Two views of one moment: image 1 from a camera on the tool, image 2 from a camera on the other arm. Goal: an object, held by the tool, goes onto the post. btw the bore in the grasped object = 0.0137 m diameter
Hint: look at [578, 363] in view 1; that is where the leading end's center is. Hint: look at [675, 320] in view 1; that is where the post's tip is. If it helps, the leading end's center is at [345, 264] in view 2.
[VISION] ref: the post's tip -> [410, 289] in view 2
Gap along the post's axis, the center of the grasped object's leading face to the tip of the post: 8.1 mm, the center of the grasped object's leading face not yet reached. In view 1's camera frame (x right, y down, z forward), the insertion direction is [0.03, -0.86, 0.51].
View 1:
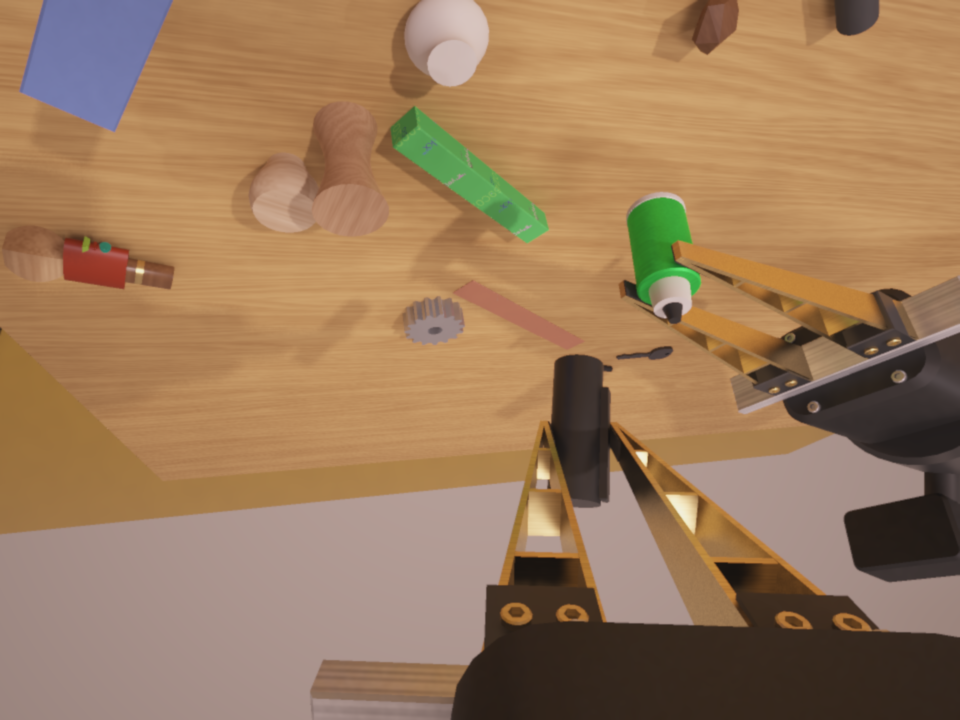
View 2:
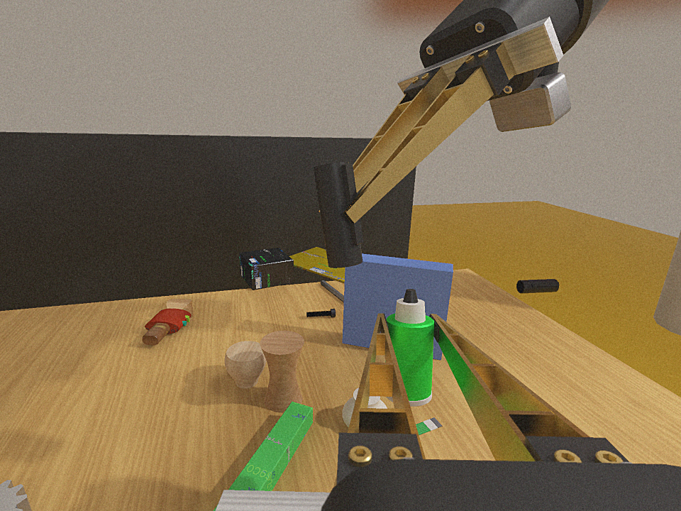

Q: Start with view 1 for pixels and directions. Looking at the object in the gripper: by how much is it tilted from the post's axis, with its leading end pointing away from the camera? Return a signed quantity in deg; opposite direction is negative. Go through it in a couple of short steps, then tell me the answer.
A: If it were straight, the object would be seen about 60° from end-on
It's seen about 67° from end-on
Its tail end leans 67 - 60 = 7° further from the camera, so its leading end points nearer to the camera
=> -7
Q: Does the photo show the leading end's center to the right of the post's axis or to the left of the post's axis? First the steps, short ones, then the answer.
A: Leading end at [578, 363], post at [675, 320]
Gap along the axis ≈ 8.1 mm
Pushed straight on, it lands at [577, 343]
Its miss has a component of 99.8 px to the left
Scale that way ≈ 3.07 px/mm
Offset = 99.8 / 3.07 = 32.5 mm
=> Left
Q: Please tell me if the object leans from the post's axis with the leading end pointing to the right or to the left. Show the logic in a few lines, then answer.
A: Leading end at [578, 363]
30 mm back along its center line: [575, 449]
If it were straight, that would be at [584, 446]
The difference has a component of 10.5 px to the left
At about 3.17 px/mm, that's 10.5 / 3.17 = 3.3 mm
Its tail end leans asin(3.3 / 30) = 6° that way, so its leading end points to the right
=> Right
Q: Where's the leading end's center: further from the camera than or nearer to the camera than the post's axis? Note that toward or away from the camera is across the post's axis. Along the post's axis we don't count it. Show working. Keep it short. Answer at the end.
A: View 1: leading end at [578, 363], post at [675, 320]
View 2: leading end at [345, 264], post at [410, 289]
Let g be the gap along the axis, d the offset away from view 1's camera, and s the offset to the right in view 1
s ≈ -32.5 mm
In view 1 it looks 8.5 mm out along the axis: 0.84 g + 0.54 d + 0.06 s = 8.5
In view 2 it looks 10.6 mm out along the axis: 0.97 g - 0.19 d - 0.12 s = 10.6
Solving: g = 8.2 mm, d = 6.6 mm
=> Further
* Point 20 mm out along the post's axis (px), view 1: [685, 374]
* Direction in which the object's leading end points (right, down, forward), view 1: [0.11, -0.91, 0.39]
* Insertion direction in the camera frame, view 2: [0.00, 0.99, 0.13]
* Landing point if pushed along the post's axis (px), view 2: [345, 281]
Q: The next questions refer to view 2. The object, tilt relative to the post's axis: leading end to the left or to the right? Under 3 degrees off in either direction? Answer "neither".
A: Right
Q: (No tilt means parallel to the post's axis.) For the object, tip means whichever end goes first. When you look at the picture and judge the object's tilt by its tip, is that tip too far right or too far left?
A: The tip is too far right.
